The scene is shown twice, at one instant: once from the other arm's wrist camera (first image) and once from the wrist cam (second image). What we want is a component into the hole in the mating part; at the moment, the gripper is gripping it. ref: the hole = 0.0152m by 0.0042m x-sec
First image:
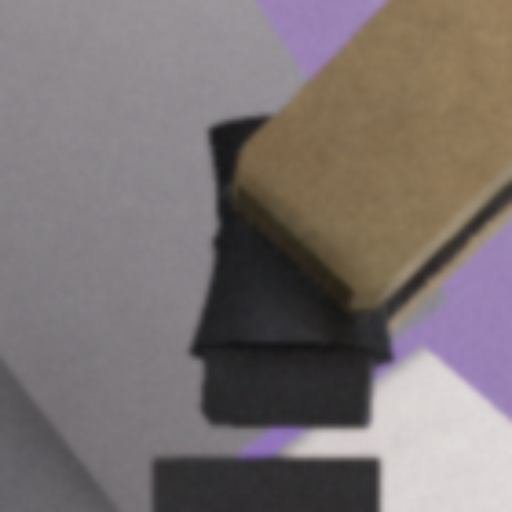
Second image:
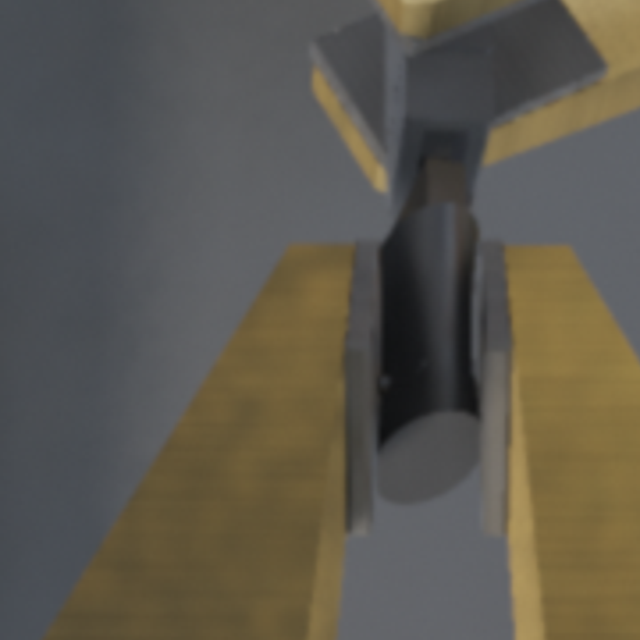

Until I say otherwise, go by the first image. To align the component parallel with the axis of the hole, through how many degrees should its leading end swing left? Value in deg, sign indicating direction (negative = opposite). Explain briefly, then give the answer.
Leading end at [285, 423]
10 mm back along its center line: [293, 313]
If it were straight, that would be at [285, 313]
The difference has a component of 8.6 px right
At about 11.48 px/mm, that's 8.6 / 11.48 = 0.7 mm
Its rear end leans asin(0.7 / 10) = 4° that way, so its leading end points left
Answer: -4

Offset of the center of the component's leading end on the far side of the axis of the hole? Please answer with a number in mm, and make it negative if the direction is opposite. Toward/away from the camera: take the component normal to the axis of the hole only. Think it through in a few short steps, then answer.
The first image: leading end at [285, 423], hole at [266, 465]
The second image: leading end at [423, 201], hole at [438, 172]
Let g be the gap along the axis, d the offset away from the first image's camera, and s the offset to the right in the first image
s ≈ 1.6 mm
In the first image it looks 3.6 mm out along the axis: 0.97 g - 0.24 d = 3.6
In the second image it looks -1.5 mm across the axis (right is positive): -0.99 d + 0.12 s = -1.5
Solving: g = 4.1 mm, d = 1.7 mm
Answer: 1.7

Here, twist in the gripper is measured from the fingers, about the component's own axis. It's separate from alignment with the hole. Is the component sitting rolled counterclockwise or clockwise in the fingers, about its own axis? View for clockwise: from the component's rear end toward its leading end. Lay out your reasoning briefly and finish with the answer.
Across its leading end, its midline runs from [207, 421] to [364, 425]
Square in the fingers, that would run from [205, 415] to [364, 431]
So it's rolled about 16° clockwise
Answer: Clockwise

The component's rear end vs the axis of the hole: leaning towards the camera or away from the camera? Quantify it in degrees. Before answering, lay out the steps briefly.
Leading end at [285, 423]
10 mm back along its center line: [293, 313]
If it were straight, that would be at [285, 313]
The difference has a component of 0.4 px away from the camera
At about 3.49 px/mm, that's 0.4 / 3.49 = 0.1 mm
Its rear end leans asin(0.1 / 10) = 1° that way, so its leading end points towards the camera
Answer: Away, 1°

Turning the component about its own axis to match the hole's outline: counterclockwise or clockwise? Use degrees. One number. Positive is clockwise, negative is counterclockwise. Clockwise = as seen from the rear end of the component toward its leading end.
-10

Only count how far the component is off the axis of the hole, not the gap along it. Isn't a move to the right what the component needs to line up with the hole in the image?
No

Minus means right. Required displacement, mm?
1.6 mm
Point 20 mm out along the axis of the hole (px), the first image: [266, 242]
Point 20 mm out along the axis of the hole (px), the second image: [442, 364]
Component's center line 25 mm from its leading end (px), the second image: [427, 441]
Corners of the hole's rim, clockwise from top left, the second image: [424, 128], [470, 130], [451, 212], [408, 211]
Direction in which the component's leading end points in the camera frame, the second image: [-0.01, -0.88, 0.48]
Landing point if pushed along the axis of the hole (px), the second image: [422, 162]
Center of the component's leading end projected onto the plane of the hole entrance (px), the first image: [285, 470]
